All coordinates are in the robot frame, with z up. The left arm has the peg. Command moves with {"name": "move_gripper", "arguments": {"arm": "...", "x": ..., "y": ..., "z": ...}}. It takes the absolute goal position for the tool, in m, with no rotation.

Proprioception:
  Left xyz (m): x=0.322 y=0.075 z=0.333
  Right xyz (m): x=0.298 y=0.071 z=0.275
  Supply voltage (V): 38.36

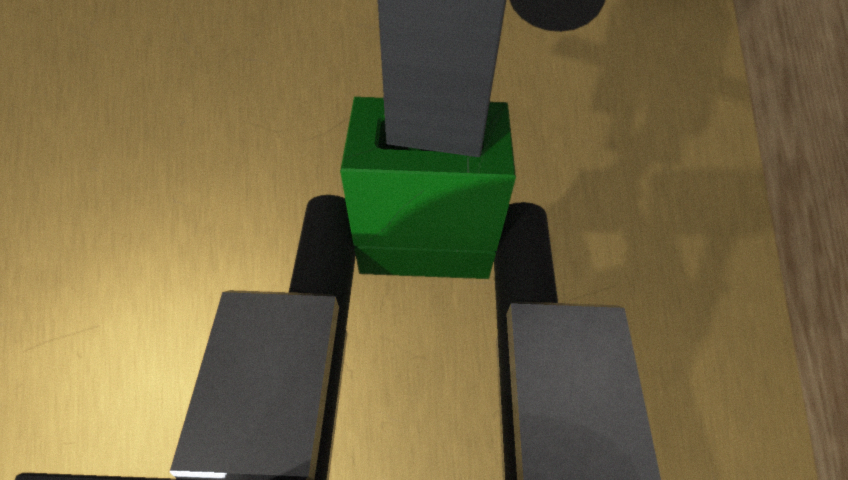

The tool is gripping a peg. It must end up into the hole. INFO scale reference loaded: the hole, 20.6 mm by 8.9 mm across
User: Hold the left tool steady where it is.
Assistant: {"name": "move_gripper", "arguments": {"arm": "left", "x": 0.322, "y": 0.075, "z": 0.333}}
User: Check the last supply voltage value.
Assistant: 38.36 V
